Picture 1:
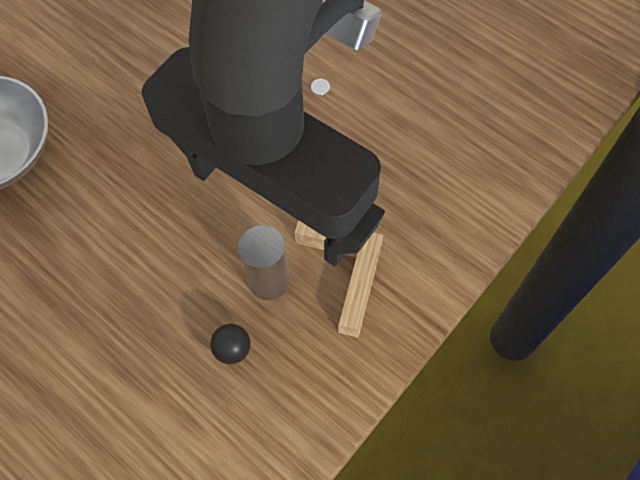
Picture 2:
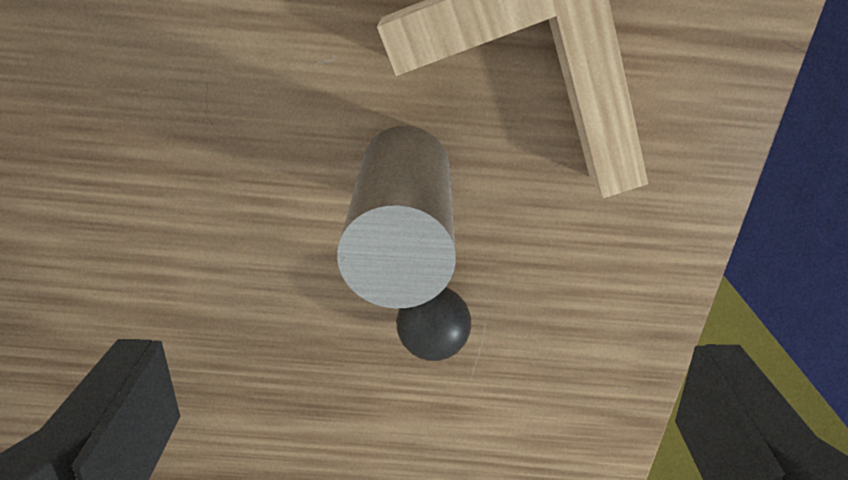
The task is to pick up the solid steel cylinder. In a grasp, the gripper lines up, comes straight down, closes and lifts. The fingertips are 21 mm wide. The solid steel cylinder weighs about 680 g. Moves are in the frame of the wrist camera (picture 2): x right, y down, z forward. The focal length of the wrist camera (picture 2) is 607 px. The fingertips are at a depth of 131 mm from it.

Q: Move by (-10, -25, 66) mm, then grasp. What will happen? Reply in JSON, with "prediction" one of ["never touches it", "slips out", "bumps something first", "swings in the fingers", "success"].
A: {"prediction": "success"}

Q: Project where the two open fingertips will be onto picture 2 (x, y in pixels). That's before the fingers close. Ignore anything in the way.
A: (226, 255) and (566, 257)
